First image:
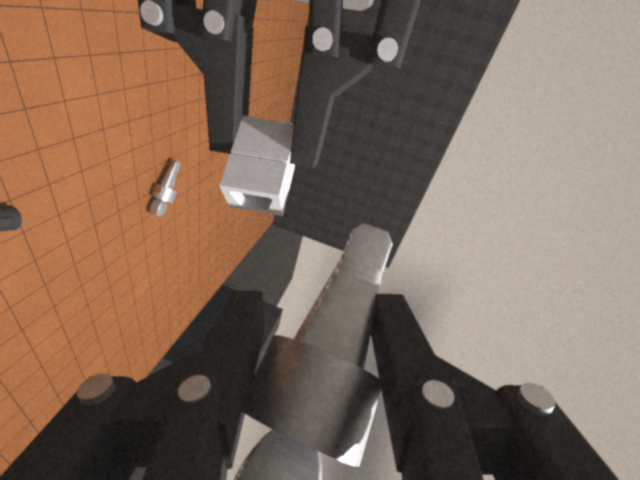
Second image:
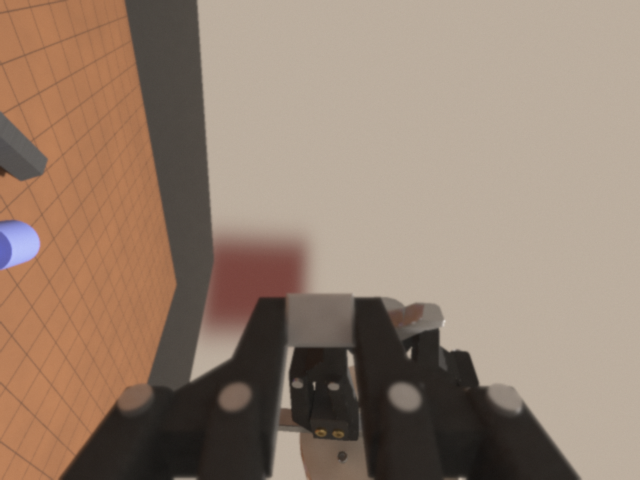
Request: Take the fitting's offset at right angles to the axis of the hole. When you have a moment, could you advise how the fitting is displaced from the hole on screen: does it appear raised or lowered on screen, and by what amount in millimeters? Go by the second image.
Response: Raised, 4 mm

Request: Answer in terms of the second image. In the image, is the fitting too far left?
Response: No

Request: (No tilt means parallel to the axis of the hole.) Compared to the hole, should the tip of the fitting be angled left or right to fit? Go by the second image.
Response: Left.

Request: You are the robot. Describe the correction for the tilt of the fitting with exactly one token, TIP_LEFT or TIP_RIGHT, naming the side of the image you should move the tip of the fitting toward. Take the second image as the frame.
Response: TIP_LEFT

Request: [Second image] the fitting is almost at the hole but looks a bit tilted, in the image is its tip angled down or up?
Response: its tip is angled up.

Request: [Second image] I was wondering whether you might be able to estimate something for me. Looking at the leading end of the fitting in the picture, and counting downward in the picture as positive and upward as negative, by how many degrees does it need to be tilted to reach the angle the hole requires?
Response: +4°
